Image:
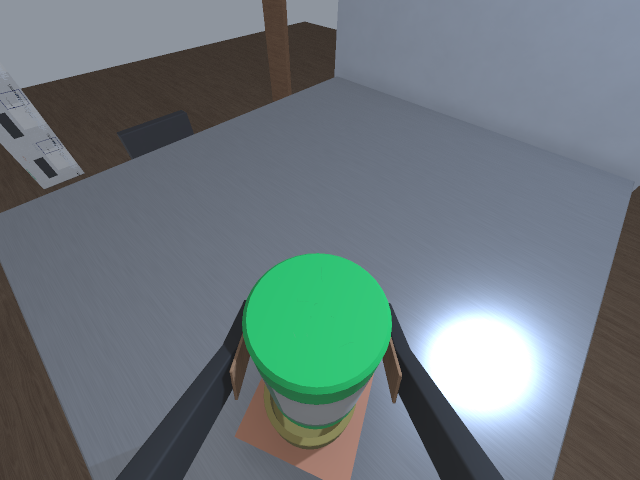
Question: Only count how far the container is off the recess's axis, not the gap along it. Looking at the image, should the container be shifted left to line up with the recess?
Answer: Yes
